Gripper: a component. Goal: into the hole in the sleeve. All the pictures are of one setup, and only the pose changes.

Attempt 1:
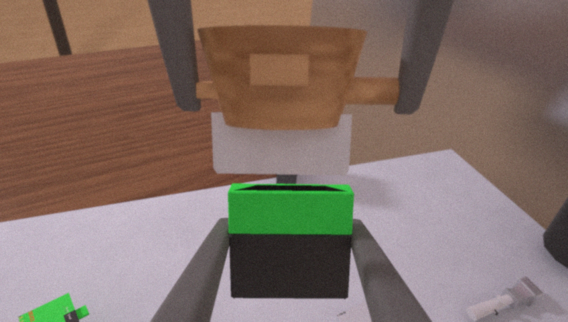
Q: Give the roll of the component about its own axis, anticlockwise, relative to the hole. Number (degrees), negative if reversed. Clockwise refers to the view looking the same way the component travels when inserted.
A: -1
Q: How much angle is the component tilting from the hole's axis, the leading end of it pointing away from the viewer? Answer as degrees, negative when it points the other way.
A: 0
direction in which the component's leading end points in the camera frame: [-0.01, 0.97, 0.24]

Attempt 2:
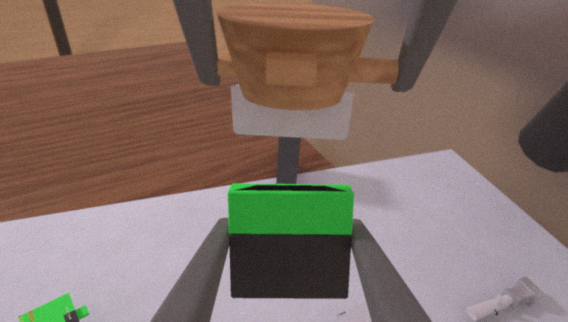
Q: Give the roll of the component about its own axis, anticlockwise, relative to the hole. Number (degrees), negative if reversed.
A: -3
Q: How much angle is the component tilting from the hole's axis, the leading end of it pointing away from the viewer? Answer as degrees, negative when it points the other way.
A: 20
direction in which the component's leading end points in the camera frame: [-0.03, 0.83, 0.56]

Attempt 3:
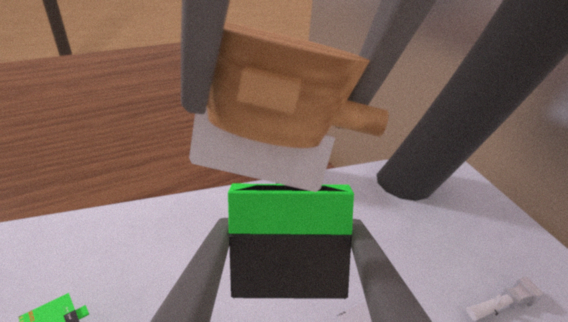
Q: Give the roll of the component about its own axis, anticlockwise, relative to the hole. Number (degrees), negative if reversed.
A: -2
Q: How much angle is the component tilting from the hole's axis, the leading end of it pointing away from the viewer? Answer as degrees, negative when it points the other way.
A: 9
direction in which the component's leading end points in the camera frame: [-0.22, 0.90, 0.37]

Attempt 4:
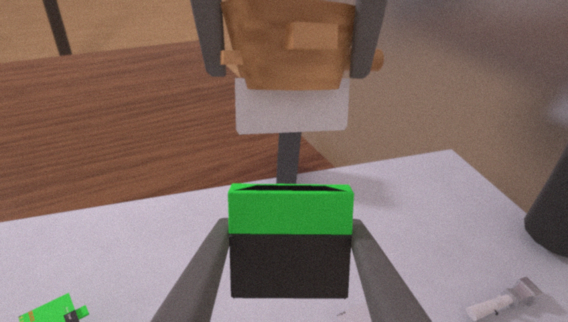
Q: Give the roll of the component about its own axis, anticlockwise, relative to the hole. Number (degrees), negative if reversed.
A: 17
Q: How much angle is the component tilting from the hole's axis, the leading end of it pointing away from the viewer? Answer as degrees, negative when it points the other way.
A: 0
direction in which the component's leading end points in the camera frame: [-0.01, 0.97, 0.24]

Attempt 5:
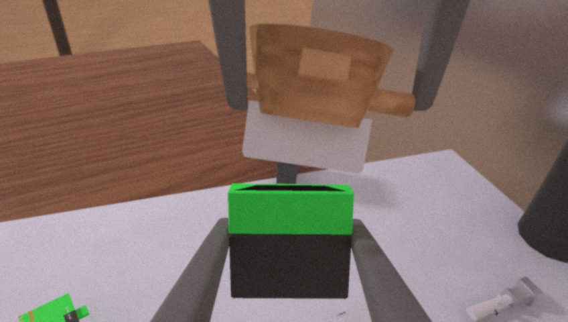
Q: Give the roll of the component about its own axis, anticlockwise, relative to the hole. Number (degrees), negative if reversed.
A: 1
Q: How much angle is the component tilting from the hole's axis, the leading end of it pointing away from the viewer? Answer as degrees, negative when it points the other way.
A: -7
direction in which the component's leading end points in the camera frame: [-0.15, 0.98, 0.12]

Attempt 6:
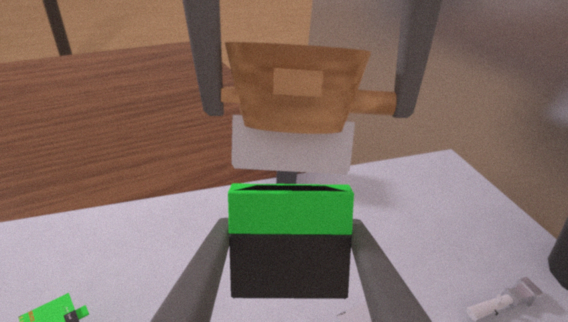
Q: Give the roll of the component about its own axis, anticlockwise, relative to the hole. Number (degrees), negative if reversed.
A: 0
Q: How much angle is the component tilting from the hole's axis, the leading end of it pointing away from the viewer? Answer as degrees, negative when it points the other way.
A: 0
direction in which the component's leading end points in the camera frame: [-0.06, 0.97, 0.24]
